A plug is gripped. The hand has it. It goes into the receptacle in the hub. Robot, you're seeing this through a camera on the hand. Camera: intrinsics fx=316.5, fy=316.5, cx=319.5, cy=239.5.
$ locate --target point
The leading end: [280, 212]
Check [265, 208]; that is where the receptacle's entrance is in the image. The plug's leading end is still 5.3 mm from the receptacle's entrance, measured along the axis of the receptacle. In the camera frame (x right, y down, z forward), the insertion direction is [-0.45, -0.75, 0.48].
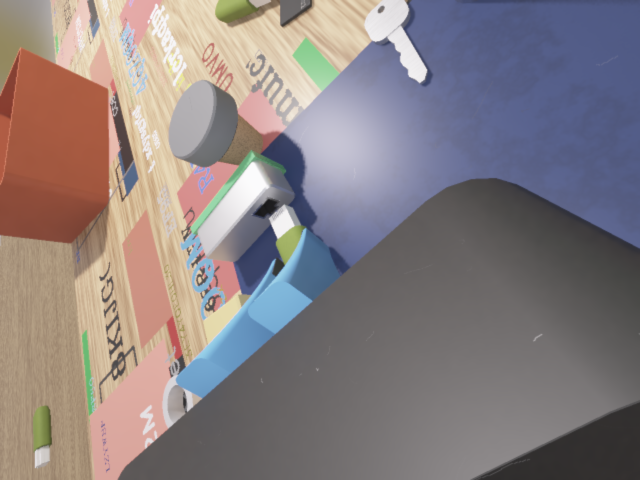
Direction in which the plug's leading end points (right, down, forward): [-0.41, -0.80, 0.44]
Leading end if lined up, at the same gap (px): [269, 215]
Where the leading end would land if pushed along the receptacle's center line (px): [276, 205]
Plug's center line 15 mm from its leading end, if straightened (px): [292, 234]
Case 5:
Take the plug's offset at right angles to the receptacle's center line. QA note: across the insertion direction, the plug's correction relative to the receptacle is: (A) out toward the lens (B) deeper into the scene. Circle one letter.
A
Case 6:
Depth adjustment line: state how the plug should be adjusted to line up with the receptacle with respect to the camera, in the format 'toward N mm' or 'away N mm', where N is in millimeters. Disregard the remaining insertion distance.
toward 2.3 mm
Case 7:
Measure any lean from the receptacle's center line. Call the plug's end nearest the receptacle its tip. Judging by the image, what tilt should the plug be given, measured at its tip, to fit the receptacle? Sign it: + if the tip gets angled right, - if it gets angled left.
-3°
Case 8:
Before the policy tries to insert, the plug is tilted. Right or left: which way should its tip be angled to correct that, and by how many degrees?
Left, 3 degrees
